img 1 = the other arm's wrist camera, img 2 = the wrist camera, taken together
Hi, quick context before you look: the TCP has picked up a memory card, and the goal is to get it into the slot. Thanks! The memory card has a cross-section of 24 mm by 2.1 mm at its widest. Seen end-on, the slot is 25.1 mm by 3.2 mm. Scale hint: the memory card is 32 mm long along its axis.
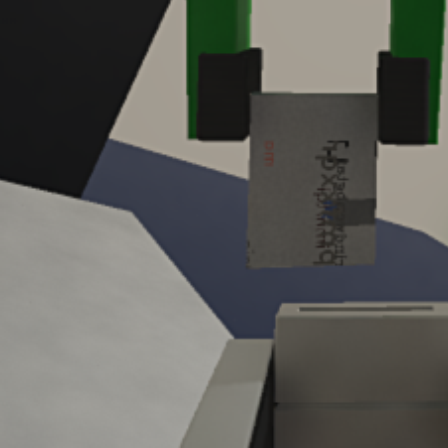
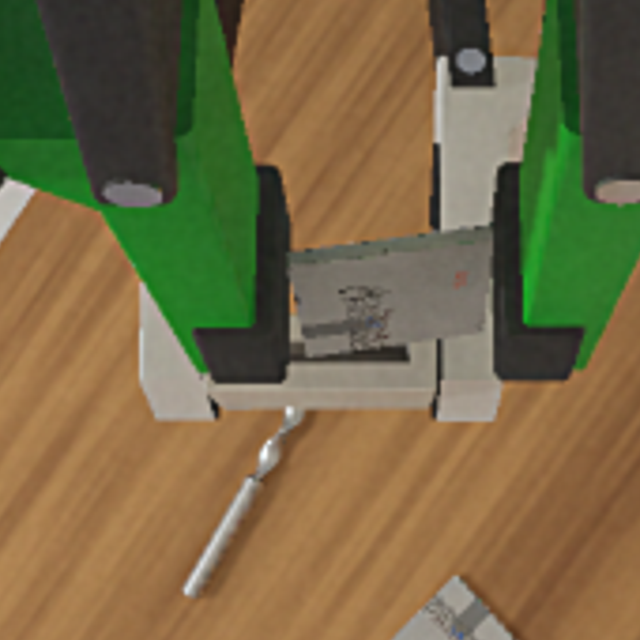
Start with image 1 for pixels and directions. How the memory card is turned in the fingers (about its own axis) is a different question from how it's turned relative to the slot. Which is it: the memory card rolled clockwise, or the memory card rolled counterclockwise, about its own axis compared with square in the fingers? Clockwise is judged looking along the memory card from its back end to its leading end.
Counterclockwise

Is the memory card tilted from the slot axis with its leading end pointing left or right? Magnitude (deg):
Left, 1°

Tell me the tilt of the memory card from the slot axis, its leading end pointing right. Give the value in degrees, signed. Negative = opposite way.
-1

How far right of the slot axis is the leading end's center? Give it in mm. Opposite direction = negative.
-10.3

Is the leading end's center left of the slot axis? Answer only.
Yes

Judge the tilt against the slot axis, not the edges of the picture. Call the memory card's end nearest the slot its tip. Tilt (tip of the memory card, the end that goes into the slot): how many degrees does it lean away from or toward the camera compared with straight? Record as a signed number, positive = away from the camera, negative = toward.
10°

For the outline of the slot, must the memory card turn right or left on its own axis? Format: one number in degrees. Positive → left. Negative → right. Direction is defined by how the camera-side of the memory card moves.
+8

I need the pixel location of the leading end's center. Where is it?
[311, 264]

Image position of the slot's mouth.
[366, 308]

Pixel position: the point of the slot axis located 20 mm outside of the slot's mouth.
[365, 196]

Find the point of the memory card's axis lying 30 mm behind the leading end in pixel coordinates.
[314, 103]

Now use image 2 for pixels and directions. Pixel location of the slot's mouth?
[320, 352]

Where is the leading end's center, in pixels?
[394, 338]

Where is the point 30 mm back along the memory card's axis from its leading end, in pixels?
[390, 252]

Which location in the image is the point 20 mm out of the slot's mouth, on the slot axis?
[314, 327]

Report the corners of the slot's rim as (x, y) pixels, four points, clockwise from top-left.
[231, 341], [409, 340], [409, 363], [230, 363]

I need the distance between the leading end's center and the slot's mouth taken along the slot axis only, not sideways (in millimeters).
7.9 mm

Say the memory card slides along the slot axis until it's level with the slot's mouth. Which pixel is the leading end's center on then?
[393, 347]

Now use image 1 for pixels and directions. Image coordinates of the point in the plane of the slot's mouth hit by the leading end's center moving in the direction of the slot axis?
[310, 310]

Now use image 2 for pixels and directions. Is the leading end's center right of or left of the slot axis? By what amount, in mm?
Right, 10.3 mm

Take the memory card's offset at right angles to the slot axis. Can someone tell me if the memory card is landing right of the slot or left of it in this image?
It's landing right of it.

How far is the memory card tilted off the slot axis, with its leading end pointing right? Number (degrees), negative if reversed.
+2
